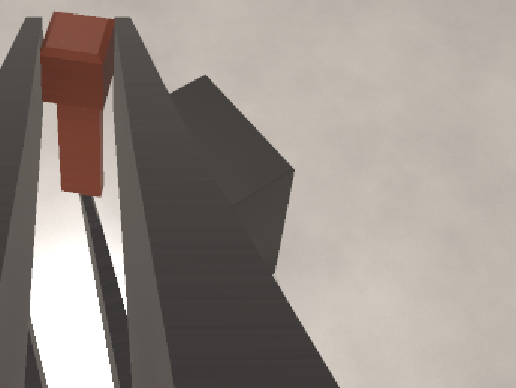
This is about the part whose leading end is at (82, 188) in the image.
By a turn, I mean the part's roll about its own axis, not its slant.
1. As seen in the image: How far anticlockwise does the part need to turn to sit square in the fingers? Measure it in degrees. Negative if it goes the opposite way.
+13

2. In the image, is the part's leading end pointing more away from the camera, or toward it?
away

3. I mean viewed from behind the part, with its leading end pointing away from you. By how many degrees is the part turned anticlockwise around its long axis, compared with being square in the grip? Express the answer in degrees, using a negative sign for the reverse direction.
-13

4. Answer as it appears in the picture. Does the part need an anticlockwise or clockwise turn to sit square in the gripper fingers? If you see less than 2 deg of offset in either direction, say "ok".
anticlockwise

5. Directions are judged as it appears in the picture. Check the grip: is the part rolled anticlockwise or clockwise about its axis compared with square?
clockwise
